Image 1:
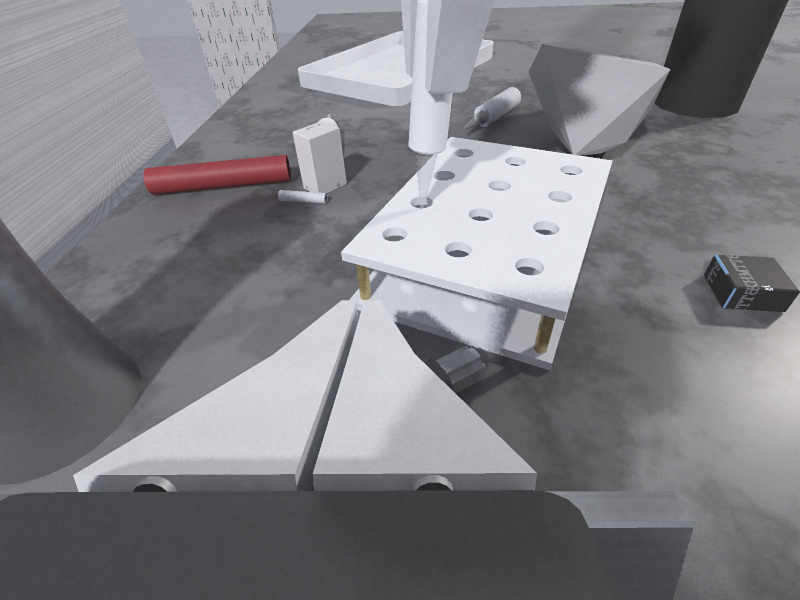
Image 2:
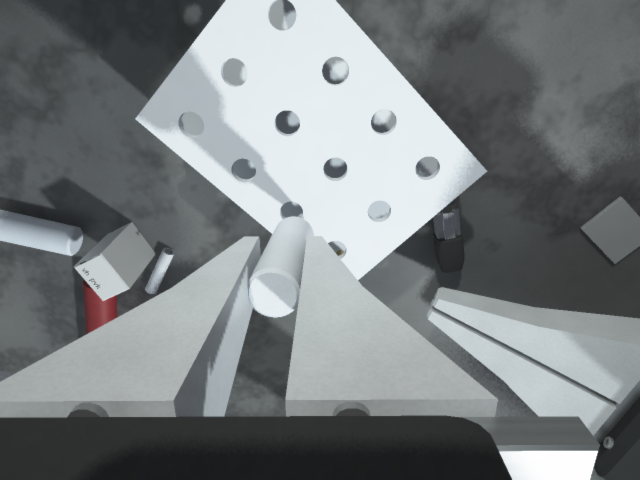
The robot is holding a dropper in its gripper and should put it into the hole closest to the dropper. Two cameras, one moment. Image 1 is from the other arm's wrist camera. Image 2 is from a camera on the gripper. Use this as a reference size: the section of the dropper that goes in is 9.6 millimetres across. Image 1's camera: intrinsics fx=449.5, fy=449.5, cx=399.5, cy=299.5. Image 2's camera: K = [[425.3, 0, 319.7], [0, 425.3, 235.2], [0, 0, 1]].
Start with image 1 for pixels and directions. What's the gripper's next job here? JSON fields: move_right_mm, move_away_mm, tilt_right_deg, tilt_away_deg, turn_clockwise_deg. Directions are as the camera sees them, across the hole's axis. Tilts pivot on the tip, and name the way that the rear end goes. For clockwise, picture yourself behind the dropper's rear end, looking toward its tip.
{"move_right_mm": -0.1, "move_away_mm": 4.7, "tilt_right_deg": -5, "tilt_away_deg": -5, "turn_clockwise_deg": 0}
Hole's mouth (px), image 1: (421, 202)
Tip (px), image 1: (422, 207)
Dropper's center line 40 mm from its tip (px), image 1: (430, 113)
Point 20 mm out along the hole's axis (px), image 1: (421, 160)
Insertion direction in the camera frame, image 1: [0.04, 0.74, 0.67]
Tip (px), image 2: (301, 215)
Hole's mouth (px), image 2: (291, 212)
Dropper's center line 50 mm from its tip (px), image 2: (286, 257)
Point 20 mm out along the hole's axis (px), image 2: (288, 231)
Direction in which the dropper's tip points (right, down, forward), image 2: [0.06, -0.33, 0.94]
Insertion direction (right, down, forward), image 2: [0.01, -0.44, 0.90]
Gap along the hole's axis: 0 mm
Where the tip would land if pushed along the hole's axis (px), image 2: (301, 215)
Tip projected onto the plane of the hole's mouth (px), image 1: (422, 207)
